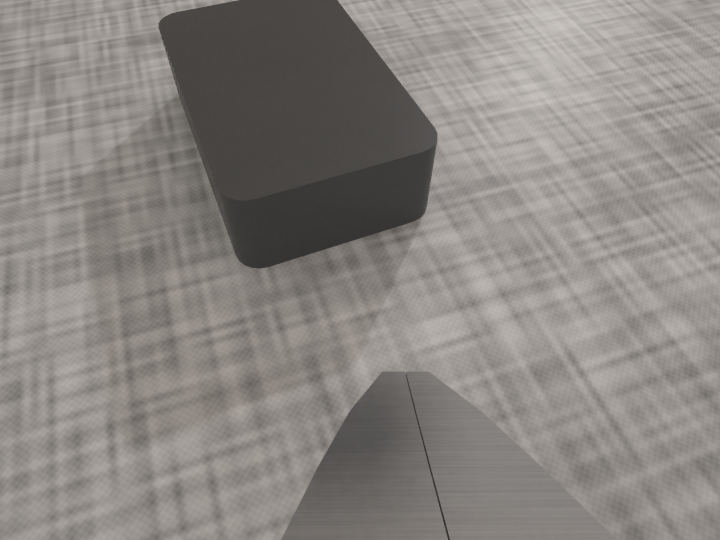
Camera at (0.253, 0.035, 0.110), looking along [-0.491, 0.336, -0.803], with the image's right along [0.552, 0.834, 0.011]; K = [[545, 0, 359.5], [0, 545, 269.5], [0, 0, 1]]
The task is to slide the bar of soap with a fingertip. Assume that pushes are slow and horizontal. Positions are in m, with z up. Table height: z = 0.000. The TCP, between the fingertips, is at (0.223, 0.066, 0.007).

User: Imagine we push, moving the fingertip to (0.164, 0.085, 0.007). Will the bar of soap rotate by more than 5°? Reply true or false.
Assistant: false
